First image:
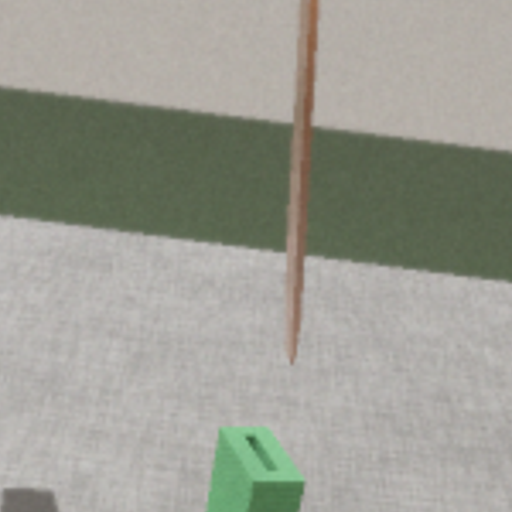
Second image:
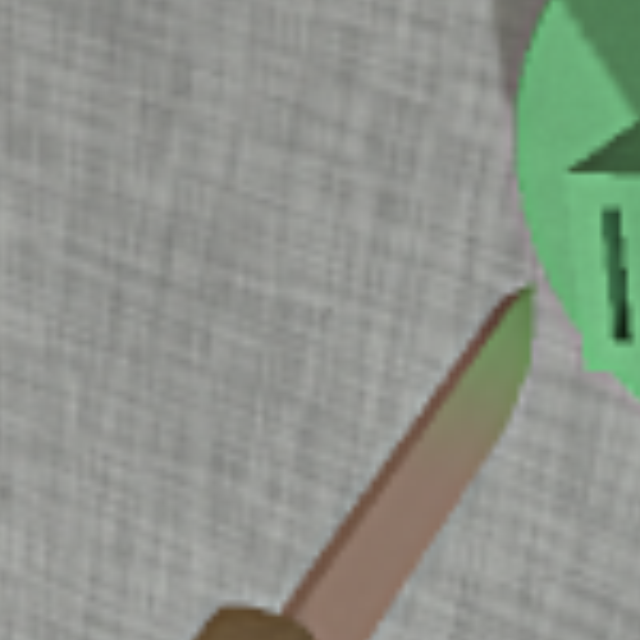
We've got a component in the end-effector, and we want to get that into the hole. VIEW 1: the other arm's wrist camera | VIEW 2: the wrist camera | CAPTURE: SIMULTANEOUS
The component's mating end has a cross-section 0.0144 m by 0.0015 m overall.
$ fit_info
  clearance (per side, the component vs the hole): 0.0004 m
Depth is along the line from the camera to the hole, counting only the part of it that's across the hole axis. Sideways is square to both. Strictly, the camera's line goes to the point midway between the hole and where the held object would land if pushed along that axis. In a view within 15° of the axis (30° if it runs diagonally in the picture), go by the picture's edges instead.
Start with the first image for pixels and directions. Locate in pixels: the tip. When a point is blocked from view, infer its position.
(290, 357)
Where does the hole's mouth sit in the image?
(261, 453)
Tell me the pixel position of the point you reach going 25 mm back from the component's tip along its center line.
(298, 207)
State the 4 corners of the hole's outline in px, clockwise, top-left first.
(243, 435), (255, 435), (279, 471), (267, 471)
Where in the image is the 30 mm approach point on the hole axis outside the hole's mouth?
(291, 290)
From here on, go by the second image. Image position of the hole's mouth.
(616, 275)
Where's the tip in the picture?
(530, 324)
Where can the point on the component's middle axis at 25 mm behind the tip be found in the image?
(446, 448)
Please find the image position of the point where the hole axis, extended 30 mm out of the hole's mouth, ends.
(498, 373)
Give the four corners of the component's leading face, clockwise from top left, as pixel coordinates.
(529, 284), (536, 285), (530, 364), (524, 363)
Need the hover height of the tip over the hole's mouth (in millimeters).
18
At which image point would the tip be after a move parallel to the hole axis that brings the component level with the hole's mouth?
(600, 267)
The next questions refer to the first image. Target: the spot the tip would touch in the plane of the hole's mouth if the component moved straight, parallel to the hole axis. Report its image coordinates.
(271, 454)
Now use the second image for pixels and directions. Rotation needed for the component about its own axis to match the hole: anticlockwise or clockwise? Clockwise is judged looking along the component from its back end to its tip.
Anticlockwise
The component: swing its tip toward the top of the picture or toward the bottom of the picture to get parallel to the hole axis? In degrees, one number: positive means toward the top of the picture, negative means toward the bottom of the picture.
-9.0
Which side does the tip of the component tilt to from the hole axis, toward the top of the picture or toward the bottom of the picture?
Up
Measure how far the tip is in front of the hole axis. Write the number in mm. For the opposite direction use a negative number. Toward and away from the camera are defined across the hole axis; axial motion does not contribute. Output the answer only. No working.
-1
